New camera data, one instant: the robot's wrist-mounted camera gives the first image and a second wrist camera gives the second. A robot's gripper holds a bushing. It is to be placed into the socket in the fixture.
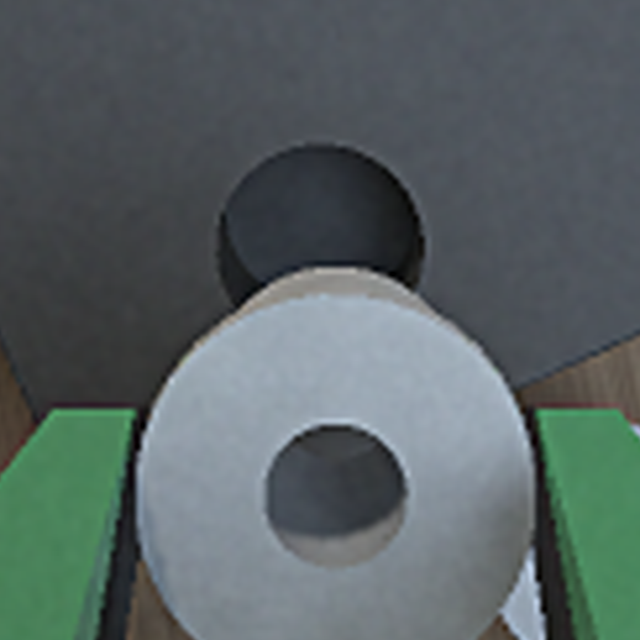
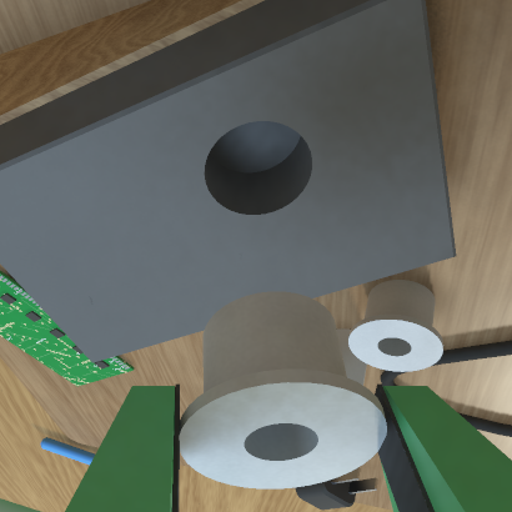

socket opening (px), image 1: (320, 248)
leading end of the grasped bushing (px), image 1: (335, 396)
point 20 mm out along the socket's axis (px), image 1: (318, 309)
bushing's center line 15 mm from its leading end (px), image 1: (335, 473)
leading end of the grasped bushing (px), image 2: (268, 338)
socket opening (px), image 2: (258, 171)
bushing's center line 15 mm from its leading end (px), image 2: (278, 419)
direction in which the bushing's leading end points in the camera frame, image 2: [0.00, -0.77, 0.63]
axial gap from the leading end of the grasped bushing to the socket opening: 44 mm
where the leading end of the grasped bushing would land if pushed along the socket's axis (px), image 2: (249, 174)
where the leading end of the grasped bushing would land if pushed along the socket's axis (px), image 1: (335, 241)
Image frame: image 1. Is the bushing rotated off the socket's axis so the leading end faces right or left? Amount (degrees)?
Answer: 0°
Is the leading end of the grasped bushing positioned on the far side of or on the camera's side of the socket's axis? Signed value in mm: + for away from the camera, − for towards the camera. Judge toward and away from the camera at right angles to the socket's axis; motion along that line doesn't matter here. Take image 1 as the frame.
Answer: -1
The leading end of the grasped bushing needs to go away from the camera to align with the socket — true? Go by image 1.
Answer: yes
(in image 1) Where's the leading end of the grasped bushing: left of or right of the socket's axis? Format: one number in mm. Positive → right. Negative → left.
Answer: 2
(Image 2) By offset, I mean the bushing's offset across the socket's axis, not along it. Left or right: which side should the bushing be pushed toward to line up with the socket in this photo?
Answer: right
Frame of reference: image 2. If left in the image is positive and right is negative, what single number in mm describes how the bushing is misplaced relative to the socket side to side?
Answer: +2 mm
